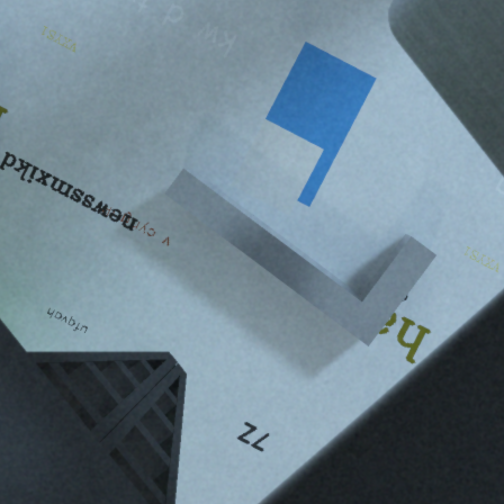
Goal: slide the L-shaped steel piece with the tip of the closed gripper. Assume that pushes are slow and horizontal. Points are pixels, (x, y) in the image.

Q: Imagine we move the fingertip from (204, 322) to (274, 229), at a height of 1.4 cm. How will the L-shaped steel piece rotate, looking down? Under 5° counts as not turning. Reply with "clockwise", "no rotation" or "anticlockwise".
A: clockwise

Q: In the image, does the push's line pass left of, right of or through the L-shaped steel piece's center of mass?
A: Left of it

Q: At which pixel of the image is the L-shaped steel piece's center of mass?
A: (307, 260)

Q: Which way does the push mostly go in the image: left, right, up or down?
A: up
